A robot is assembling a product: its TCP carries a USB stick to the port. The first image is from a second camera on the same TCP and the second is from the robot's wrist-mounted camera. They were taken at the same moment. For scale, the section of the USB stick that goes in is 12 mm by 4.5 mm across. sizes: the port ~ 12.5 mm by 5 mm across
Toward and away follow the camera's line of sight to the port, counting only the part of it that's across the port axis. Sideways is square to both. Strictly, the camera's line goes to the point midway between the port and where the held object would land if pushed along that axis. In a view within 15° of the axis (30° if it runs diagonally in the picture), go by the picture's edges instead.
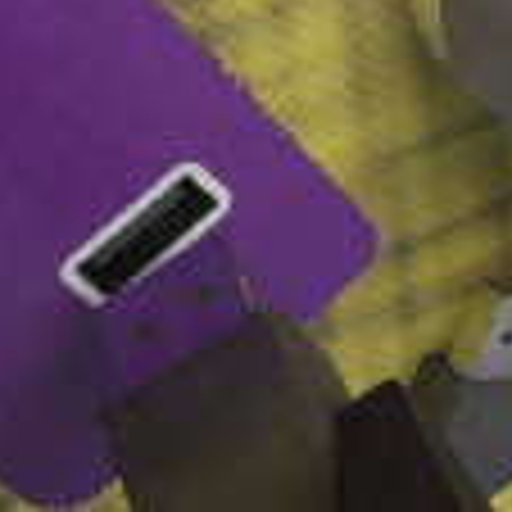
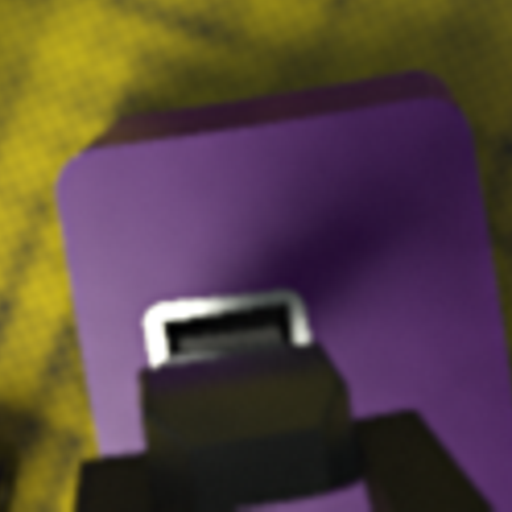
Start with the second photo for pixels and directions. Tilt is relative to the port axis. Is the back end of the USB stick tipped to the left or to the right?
right

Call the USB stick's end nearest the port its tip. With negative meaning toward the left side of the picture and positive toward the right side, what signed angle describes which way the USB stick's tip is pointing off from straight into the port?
-7.7°

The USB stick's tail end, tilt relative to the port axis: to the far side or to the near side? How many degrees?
5.4° to the near side

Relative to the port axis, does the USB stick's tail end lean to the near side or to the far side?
near side

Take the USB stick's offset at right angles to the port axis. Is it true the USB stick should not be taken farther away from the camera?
Yes

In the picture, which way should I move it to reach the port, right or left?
left

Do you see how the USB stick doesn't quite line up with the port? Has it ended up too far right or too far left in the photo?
It's ended up too far right.
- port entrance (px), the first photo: (146, 237)
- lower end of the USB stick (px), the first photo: (169, 279)
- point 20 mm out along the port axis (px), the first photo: (247, 375)
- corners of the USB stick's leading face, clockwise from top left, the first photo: (91, 305), (216, 224), (246, 251), (123, 332)
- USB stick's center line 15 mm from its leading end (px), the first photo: (225, 411)
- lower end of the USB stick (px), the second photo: (226, 371)
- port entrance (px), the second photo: (227, 334)
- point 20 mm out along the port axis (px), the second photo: (208, 395)
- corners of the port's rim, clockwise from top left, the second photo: (158, 318), (289, 301), (296, 348), (166, 365)
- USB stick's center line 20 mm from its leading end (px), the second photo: (244, 428)
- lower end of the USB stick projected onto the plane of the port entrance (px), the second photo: (232, 348)
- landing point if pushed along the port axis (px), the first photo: (133, 229)

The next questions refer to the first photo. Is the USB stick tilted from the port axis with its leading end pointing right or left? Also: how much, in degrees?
8.8° right

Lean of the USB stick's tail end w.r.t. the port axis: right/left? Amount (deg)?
8.8° left
